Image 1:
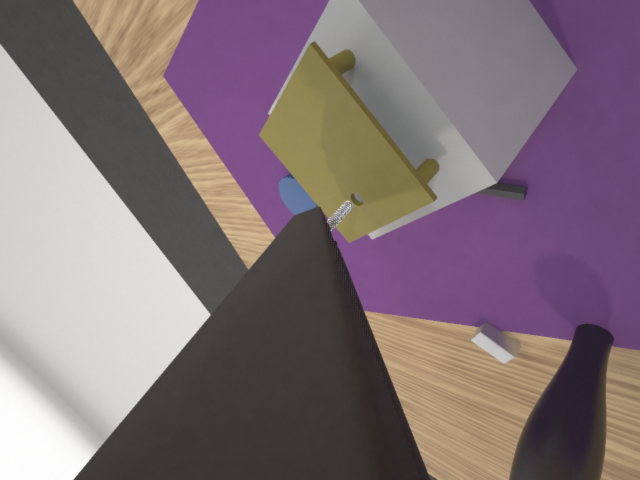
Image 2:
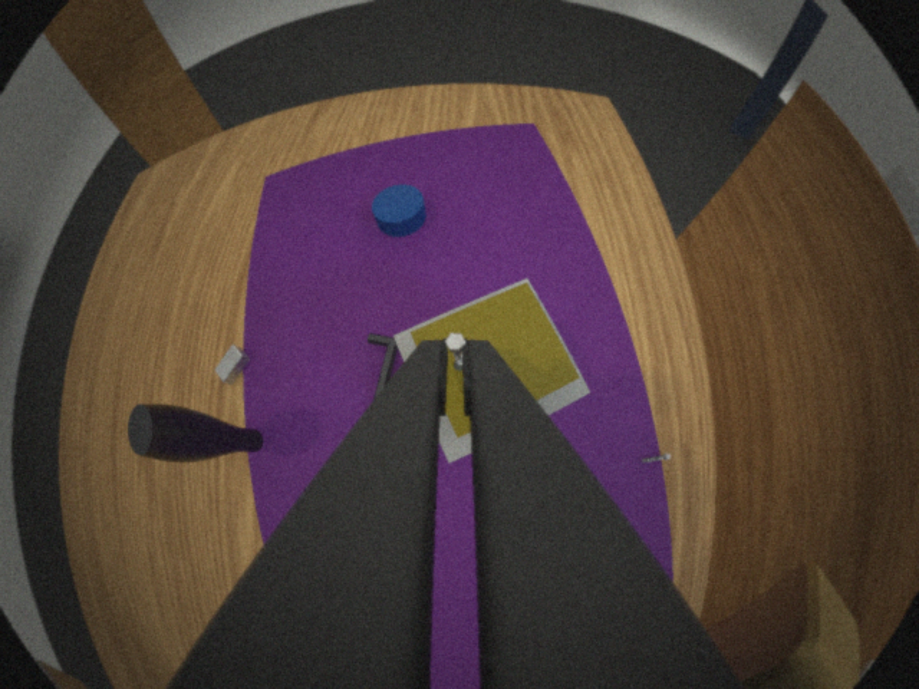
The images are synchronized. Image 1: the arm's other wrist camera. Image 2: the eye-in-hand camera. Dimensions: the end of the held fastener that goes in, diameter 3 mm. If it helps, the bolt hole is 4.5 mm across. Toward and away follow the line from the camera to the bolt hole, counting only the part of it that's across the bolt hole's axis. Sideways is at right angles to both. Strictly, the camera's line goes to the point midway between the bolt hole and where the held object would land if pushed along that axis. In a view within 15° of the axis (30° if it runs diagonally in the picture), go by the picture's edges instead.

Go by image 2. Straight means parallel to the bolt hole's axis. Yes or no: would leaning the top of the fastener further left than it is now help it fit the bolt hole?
no

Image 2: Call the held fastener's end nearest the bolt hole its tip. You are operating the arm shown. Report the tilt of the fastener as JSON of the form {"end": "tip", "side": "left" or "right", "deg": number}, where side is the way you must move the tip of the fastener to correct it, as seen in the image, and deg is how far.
{"end": "tip", "side": "left", "deg": 3}
